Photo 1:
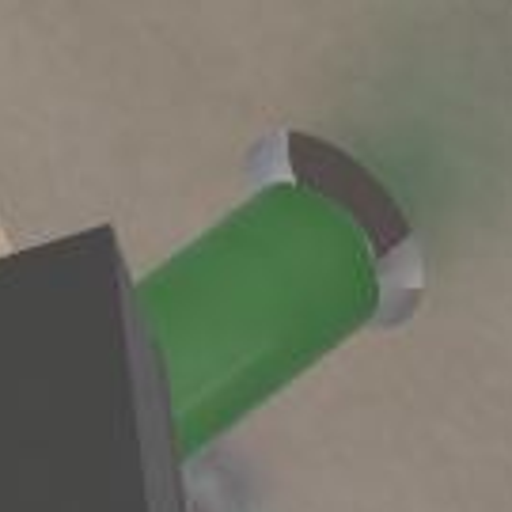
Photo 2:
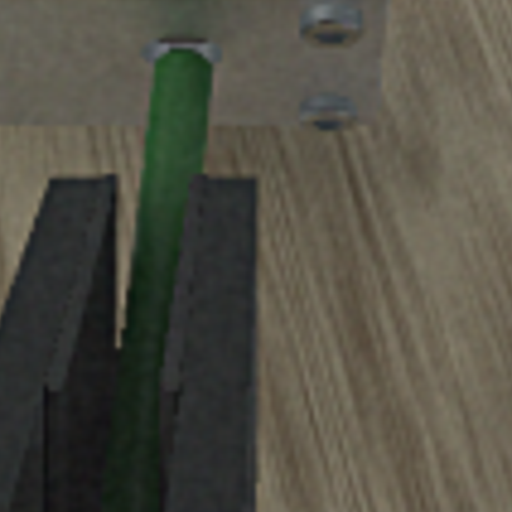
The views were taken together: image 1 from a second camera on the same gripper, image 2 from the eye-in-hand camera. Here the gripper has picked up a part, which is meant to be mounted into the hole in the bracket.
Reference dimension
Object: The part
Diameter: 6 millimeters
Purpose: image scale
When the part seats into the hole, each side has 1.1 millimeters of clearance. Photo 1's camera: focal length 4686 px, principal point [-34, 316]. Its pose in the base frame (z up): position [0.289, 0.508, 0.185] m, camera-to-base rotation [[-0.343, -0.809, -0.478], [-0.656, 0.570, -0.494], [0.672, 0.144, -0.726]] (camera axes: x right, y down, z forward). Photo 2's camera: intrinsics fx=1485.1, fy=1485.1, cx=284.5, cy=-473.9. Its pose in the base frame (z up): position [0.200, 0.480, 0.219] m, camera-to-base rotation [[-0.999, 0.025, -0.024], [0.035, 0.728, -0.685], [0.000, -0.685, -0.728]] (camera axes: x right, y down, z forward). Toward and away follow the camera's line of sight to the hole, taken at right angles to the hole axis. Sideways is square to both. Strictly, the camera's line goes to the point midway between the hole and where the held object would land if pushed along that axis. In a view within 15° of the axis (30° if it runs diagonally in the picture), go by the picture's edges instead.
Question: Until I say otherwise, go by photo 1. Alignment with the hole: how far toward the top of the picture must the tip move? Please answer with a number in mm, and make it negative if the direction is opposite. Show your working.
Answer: Tip at [331, 243], hole at [330, 230]
Gap along the axis ≈ 0.3 mm
Pushed straight in, it lands at [336, 239]
Its miss has a component of 10.3 px toward the bottom of the picture
Scale that way ≈ 28.49 px/mm
Offset = 10.3 / 28.49 = 0.4 mm
Answer: 0.4
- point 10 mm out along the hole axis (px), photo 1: [146, 387]
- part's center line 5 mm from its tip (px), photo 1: [238, 313]
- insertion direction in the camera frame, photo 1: [0.67, -0.54, 0.51]
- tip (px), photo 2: [185, 55]
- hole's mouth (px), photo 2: [181, 53]
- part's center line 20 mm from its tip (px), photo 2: [162, 269]
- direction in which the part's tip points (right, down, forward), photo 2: [0.06, -0.73, 0.68]
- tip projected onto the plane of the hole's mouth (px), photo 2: [185, 53]
